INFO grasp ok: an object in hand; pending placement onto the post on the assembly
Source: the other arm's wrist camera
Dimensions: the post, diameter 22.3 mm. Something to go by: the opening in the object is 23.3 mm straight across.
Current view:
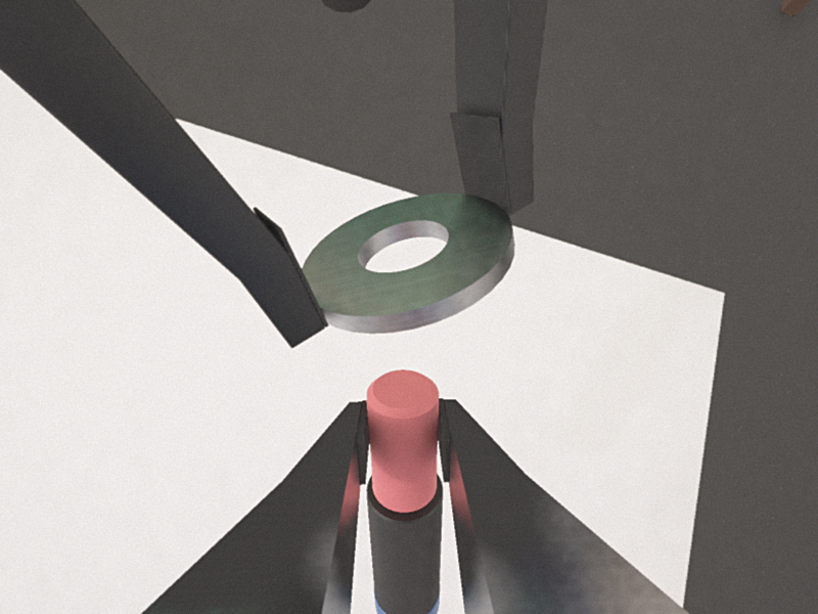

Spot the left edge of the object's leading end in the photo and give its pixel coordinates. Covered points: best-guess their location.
(309, 284)
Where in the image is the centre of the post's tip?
(402, 387)
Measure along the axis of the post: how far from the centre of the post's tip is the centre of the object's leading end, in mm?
42.5 mm
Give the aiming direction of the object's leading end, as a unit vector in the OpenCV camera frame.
[0.25, 0.77, 0.58]
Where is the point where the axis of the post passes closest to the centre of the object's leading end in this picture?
(399, 258)
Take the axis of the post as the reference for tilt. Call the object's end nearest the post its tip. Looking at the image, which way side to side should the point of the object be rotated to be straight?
Left
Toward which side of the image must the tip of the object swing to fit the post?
Left
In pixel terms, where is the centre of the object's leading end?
(407, 261)
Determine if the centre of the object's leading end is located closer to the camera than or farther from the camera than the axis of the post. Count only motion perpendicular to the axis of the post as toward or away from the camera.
closer
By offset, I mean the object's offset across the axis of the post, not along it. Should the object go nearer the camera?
No
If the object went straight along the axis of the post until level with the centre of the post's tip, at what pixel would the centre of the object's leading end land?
(409, 392)
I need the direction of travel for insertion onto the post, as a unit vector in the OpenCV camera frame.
[0.01, 0.88, 0.47]
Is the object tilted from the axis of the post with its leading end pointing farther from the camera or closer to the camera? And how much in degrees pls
farther, 9 deg
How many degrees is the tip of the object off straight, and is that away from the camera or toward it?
9°, away from the camera
